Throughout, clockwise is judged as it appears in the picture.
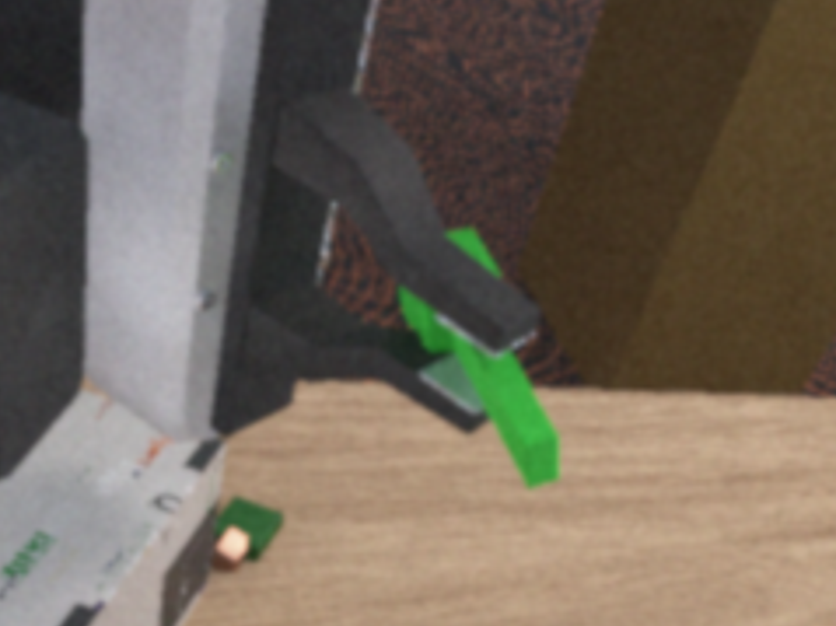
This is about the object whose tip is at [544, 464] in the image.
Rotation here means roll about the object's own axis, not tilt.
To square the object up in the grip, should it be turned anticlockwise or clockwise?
Clockwise
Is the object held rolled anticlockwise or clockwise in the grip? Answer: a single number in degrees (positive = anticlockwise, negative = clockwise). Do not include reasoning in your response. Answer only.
21
